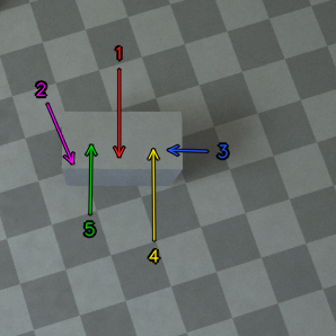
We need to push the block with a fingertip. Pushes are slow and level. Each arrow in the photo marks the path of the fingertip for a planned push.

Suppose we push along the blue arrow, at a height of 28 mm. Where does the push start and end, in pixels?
From (207, 151) to (168, 150)

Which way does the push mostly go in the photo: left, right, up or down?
left

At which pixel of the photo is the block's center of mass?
(119, 151)

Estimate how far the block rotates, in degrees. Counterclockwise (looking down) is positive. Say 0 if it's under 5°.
0
